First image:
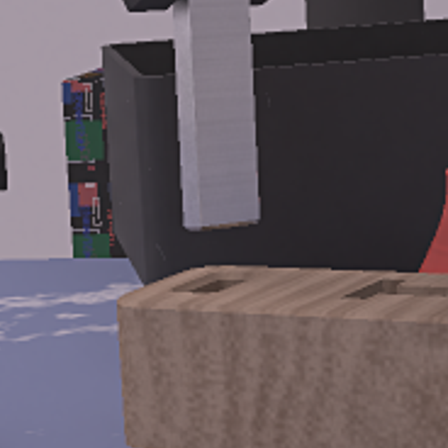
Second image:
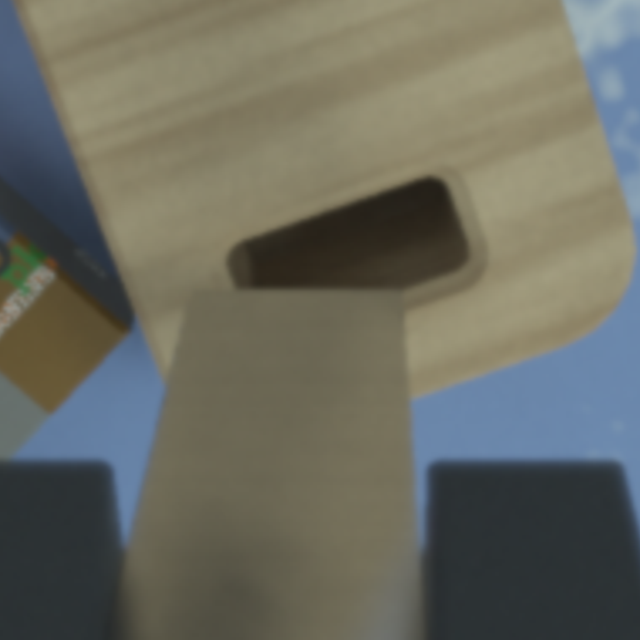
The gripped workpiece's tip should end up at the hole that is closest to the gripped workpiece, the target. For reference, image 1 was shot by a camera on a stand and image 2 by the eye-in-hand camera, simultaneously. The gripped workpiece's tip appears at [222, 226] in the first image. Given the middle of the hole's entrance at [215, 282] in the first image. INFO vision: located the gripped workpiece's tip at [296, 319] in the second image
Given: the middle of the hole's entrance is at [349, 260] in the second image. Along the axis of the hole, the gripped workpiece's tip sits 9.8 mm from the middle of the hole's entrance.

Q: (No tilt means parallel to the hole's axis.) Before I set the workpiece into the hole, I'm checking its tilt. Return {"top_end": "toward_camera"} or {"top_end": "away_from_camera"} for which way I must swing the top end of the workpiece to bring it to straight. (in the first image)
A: {"top_end": "toward_camera"}

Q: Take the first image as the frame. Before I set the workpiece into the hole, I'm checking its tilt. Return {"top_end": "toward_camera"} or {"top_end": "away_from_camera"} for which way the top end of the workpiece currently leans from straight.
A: {"top_end": "away_from_camera"}

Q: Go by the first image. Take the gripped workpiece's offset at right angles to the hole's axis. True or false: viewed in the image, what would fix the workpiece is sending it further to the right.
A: False

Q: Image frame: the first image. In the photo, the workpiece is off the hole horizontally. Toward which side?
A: The right side

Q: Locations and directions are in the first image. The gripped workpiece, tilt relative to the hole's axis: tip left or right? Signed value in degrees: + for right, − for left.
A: 0

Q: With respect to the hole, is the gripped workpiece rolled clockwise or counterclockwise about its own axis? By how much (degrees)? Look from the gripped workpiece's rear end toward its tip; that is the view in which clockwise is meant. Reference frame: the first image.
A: Clockwise, 19 degrees

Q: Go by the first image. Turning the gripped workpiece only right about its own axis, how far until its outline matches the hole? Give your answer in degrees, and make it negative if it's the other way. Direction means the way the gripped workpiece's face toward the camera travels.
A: 19

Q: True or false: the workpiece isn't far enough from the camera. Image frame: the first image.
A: False
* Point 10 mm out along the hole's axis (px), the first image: [212, 229]
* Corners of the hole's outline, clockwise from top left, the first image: [173, 290], [219, 272], [256, 274], [210, 292]
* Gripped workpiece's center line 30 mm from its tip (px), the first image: [214, 68]
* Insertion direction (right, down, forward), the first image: [0.07, 0.98, 0.20]
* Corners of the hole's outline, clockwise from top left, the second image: [219, 252], [445, 172], [478, 269], [255, 347]
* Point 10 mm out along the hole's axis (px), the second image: [356, 293]
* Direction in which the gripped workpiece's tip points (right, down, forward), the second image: [0.00, -0.32, 0.95]
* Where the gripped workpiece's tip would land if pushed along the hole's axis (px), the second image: [292, 286]
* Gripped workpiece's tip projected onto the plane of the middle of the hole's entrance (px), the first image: [225, 277]

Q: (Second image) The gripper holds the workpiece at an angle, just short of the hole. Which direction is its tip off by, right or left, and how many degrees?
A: Right, 3 degrees

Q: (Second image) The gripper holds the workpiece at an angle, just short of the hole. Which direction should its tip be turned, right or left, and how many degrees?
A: Left, 3 degrees
